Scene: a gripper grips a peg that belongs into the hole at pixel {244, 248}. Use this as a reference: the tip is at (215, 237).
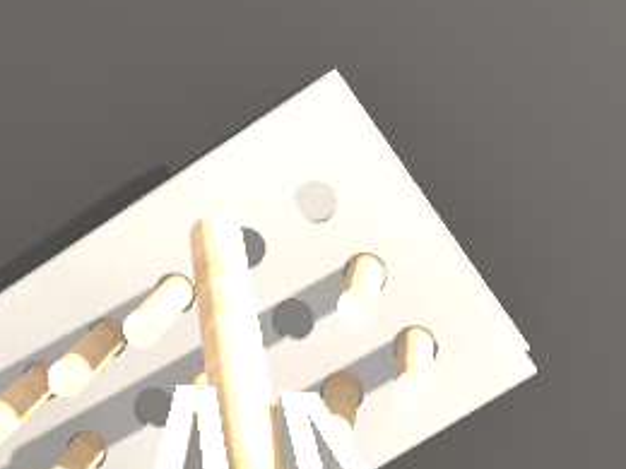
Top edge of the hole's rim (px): (244, 227)
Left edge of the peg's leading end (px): (189, 238)
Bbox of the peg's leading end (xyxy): [189, 213, 242, 260]
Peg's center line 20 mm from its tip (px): (233, 353)
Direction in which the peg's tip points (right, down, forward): [0.04, -0.36, 0.93]
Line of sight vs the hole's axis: 10°
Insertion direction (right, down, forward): [0.24, -0.04, 0.97]
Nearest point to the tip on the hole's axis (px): (149, 368)
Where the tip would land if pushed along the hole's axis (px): (288, 162)
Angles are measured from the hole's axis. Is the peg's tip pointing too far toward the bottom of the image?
No
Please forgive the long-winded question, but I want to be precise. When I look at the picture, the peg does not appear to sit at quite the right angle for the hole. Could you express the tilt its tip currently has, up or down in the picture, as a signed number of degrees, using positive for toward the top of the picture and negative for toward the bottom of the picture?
+19°
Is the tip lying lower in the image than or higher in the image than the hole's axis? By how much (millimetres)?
12.2 mm higher
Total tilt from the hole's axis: 22°
